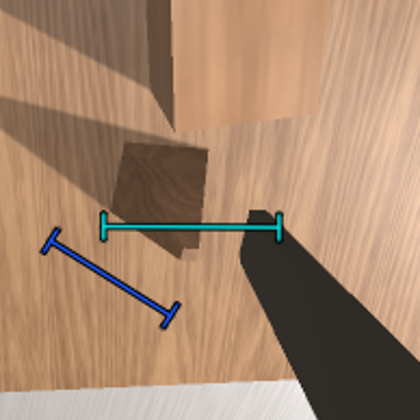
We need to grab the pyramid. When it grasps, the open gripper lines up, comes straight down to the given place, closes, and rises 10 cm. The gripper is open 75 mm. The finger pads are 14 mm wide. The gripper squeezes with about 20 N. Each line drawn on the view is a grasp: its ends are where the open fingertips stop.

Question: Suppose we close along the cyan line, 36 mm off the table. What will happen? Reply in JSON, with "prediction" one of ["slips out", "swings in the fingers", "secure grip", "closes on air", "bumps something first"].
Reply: {"prediction": "secure grip"}
